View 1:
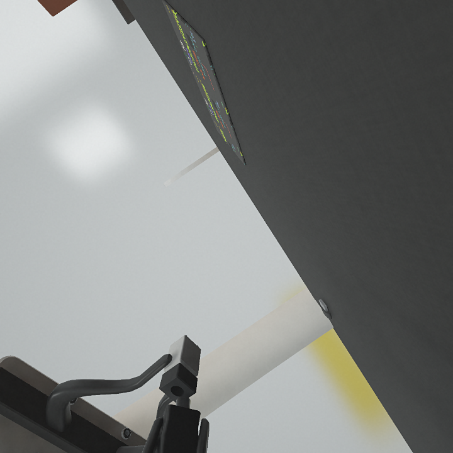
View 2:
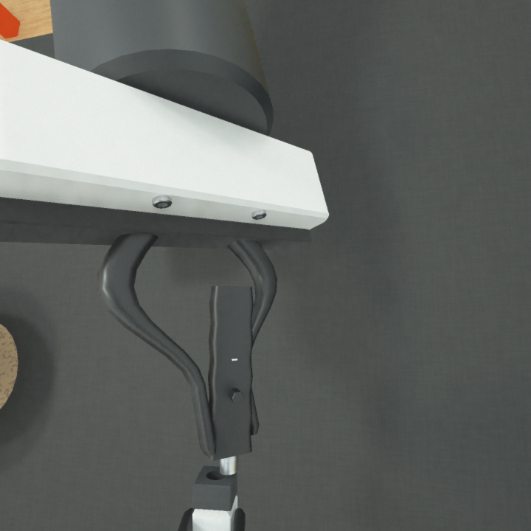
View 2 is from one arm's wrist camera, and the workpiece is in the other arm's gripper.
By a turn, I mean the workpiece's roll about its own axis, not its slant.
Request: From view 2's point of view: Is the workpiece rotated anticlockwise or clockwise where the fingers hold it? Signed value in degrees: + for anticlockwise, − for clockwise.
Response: -19.0
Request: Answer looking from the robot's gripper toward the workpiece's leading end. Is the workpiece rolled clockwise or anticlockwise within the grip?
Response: clockwise
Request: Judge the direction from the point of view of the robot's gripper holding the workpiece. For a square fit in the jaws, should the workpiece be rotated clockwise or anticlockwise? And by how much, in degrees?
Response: 19.0° anticlockwise
